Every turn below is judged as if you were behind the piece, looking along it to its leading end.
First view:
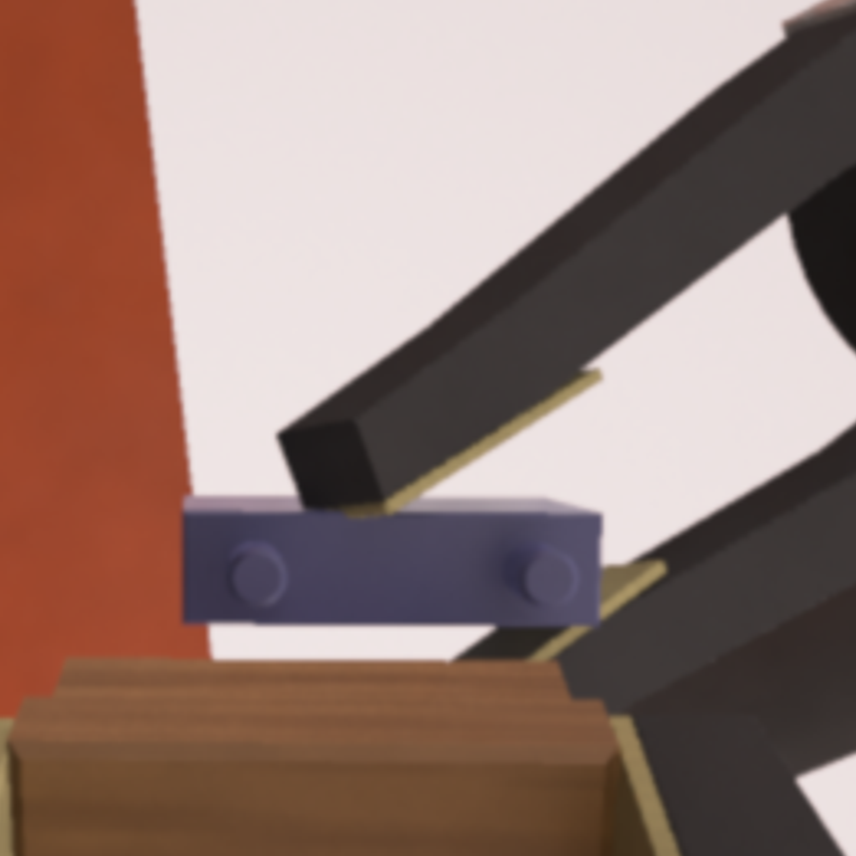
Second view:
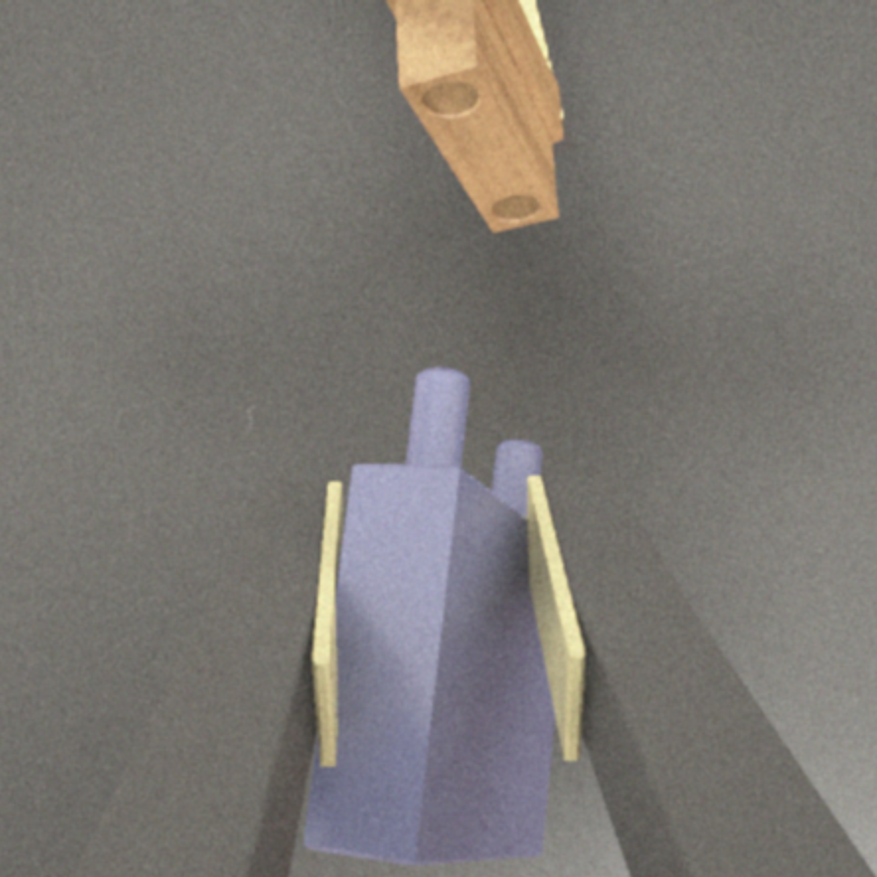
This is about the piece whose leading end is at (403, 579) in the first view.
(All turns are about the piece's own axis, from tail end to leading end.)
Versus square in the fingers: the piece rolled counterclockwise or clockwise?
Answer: Counterclockwise
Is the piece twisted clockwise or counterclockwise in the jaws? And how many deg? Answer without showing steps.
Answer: Counterclockwise, 22 degrees
